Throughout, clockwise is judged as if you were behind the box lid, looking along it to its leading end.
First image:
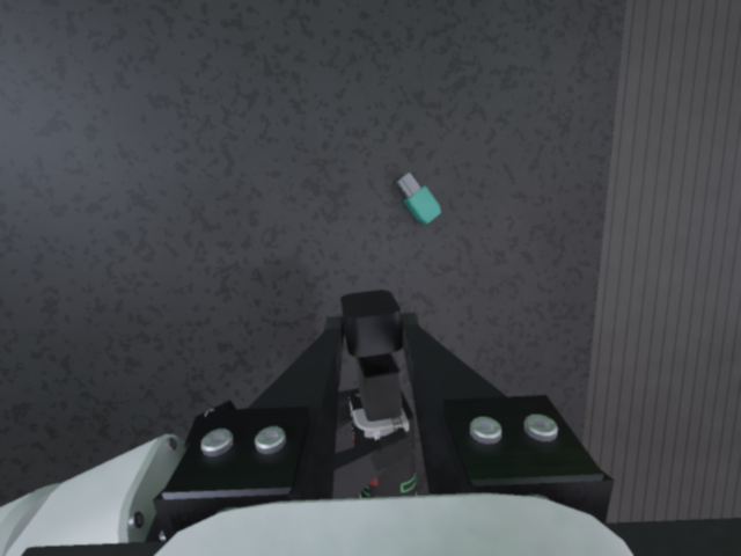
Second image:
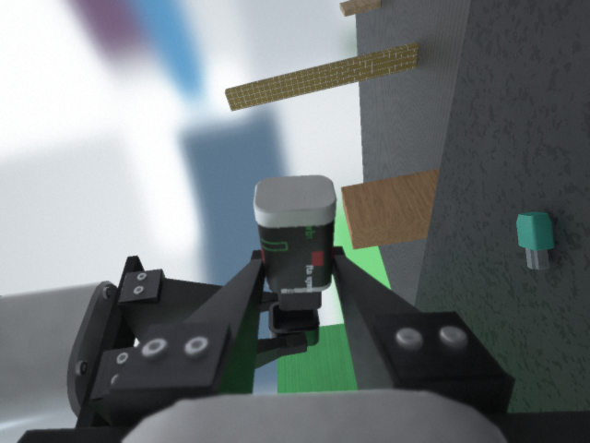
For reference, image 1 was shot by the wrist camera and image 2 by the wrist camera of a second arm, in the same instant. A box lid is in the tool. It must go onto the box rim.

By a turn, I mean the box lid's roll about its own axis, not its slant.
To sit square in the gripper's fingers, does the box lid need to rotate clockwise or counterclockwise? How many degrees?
clockwise, 7.2°
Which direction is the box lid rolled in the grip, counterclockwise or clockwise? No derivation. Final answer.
counterclockwise
